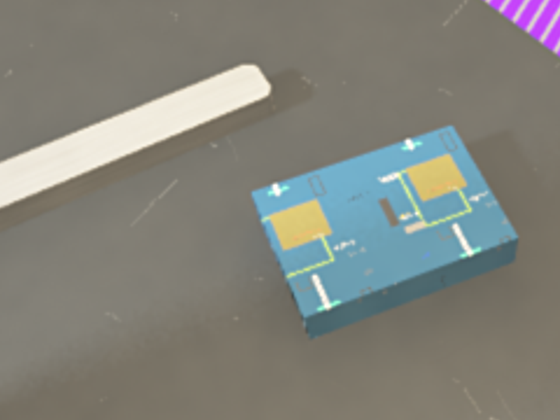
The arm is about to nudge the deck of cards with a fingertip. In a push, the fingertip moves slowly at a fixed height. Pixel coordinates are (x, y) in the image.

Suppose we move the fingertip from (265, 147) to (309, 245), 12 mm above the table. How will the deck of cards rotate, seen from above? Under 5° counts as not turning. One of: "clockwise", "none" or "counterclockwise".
counterclockwise
